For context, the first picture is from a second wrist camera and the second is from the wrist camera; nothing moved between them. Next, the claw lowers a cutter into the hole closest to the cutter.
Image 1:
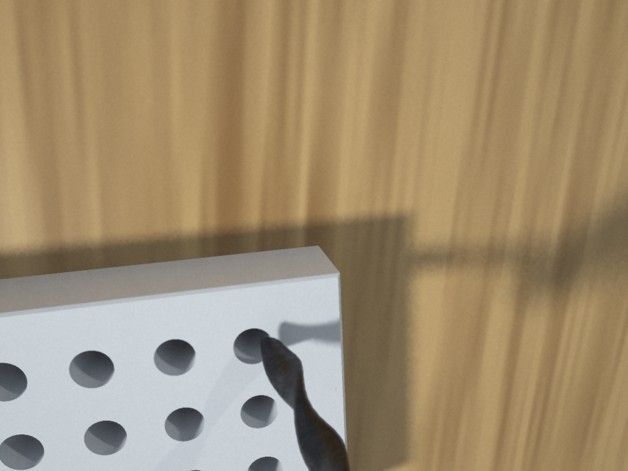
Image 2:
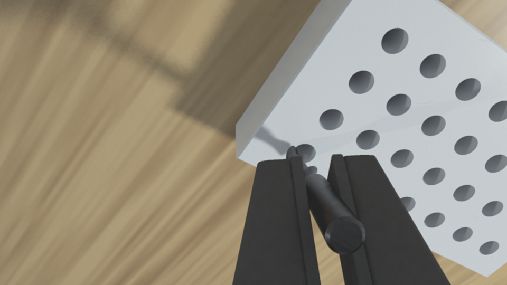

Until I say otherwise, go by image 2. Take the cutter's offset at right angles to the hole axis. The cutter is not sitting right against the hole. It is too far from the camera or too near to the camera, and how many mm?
Too near to the camera, by 1.8 mm.
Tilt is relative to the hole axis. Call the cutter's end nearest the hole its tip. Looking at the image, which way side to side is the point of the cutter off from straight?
Left
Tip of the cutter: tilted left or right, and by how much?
Left by 5°
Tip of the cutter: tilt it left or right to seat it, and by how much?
Right by 5°
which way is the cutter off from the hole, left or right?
left
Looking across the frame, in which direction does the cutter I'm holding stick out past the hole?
To the left.
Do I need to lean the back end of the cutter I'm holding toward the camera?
No.
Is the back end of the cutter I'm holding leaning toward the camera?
Yes.
